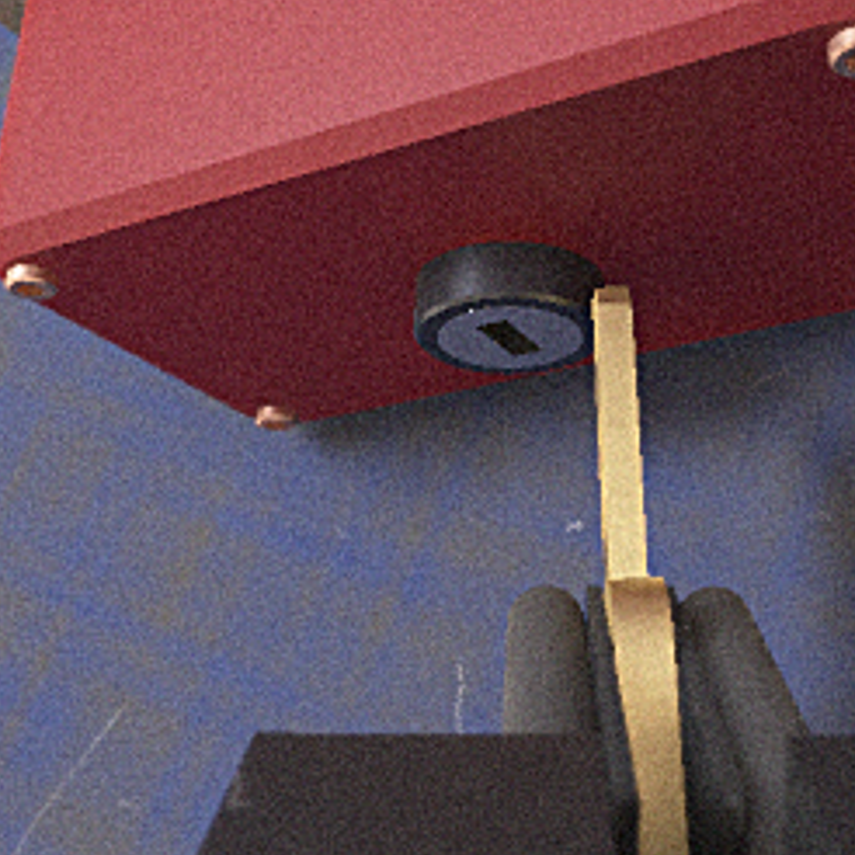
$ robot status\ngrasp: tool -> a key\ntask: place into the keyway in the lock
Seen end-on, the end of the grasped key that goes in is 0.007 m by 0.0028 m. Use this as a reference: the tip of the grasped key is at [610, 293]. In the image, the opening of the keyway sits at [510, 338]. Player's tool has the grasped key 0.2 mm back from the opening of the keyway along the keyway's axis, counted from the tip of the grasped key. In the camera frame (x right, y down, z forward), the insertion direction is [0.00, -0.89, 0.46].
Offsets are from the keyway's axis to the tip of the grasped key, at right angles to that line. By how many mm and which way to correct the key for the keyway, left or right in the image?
9 mm left

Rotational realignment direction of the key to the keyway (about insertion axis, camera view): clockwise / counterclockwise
counterclockwise

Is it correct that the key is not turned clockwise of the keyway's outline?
No

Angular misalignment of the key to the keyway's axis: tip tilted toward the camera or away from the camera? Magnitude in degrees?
Away, 4 deg

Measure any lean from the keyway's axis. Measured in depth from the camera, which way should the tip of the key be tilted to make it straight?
Toward the camera

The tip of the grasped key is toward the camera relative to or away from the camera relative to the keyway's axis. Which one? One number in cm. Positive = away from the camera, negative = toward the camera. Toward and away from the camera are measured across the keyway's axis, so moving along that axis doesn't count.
-0.9

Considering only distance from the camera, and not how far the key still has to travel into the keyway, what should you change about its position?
Move it farther from the camera
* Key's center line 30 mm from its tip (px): [628, 651]
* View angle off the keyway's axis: 65 deg
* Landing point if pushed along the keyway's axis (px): [610, 291]
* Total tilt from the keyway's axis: 4 deg
